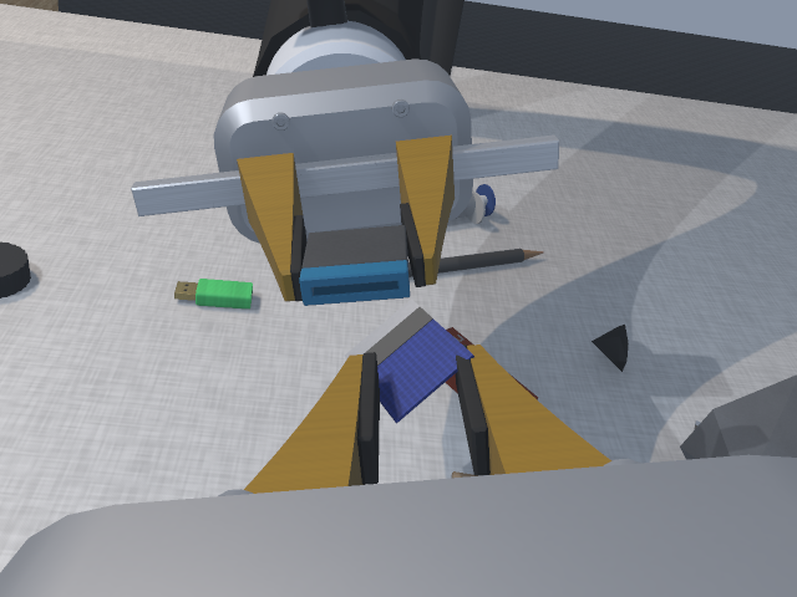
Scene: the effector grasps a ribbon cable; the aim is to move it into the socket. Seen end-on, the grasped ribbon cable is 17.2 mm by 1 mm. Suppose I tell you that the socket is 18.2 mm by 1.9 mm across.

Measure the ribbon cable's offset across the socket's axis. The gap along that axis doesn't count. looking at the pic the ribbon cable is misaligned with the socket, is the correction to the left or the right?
to the left

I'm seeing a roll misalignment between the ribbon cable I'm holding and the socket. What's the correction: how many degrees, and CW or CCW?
28° CW

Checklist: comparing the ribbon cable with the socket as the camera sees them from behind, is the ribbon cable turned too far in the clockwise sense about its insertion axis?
No

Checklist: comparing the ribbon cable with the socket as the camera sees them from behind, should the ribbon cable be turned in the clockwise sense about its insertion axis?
Yes

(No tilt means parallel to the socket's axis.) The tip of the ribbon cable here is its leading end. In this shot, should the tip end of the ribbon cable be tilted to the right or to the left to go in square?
It should be tilted to the right.

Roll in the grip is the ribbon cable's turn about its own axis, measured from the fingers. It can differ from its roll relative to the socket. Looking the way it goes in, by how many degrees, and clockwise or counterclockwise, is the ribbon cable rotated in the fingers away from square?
It's rotated 29° counterclockwise away from square.

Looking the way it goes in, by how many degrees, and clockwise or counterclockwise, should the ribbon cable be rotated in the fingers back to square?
It should be rotated 29° clockwise back to square.

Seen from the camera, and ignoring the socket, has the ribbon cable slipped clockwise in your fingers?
No

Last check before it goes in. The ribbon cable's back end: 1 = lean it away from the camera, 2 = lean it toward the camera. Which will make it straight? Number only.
1

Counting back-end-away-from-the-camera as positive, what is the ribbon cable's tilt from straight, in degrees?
-8 degrees

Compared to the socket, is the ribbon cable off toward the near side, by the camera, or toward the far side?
Toward the far side, 1.0 mm.

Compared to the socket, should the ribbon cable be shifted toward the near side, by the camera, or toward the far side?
Toward the near side, 1.0 mm.
